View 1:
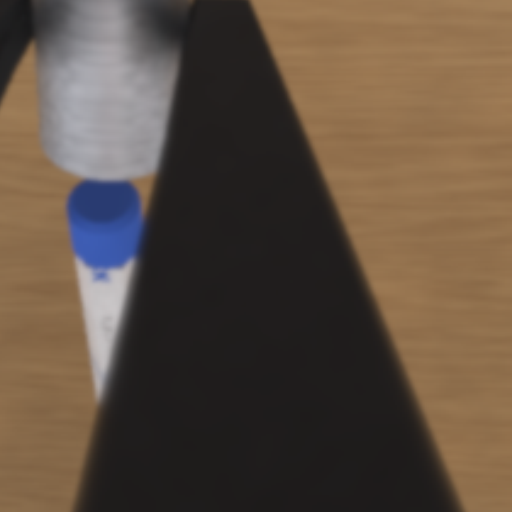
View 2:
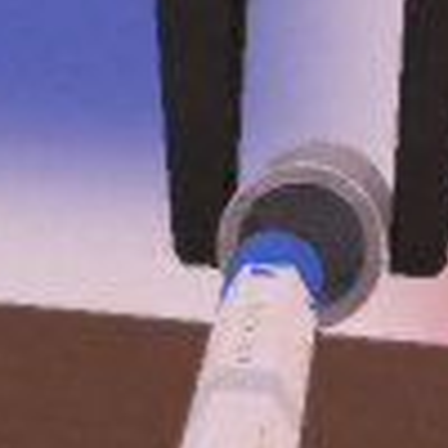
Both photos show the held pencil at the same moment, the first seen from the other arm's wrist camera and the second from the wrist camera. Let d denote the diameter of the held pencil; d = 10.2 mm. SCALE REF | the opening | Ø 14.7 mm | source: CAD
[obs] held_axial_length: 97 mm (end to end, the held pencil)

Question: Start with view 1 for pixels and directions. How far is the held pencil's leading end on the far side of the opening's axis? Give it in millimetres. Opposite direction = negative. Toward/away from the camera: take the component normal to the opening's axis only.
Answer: 1.5
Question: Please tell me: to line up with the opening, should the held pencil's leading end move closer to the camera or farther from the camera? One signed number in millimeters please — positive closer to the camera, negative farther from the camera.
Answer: 1.5
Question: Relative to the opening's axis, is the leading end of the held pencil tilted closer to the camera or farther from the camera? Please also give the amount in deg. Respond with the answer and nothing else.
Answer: closer, 11°
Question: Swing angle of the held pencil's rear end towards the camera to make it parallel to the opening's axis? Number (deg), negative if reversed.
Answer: 11
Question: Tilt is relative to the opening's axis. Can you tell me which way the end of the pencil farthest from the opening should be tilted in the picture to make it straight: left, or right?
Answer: Left
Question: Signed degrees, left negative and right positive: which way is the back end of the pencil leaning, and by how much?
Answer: +3°
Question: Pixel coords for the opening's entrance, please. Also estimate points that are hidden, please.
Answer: (113, 135)
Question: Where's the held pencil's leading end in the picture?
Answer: (102, 198)
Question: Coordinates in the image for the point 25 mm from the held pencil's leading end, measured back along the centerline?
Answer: (115, 303)
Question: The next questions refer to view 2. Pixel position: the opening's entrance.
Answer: (300, 248)
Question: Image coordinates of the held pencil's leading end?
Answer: (274, 273)
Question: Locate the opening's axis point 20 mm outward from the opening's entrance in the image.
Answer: (284, 274)
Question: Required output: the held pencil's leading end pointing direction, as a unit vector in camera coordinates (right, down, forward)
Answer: [0.09, -0.48, 0.87]
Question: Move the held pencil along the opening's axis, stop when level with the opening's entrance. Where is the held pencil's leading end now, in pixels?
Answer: (284, 258)
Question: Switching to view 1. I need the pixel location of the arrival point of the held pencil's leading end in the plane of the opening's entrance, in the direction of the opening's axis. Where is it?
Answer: (101, 128)
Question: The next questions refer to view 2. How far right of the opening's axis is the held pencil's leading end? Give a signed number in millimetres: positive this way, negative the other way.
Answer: -1.8
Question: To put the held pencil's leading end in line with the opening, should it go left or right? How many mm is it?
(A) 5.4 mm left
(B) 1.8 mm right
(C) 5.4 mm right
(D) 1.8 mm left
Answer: B
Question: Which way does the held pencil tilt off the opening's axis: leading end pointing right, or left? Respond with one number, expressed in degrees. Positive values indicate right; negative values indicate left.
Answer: -1
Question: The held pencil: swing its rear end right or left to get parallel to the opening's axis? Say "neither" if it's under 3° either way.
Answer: neither
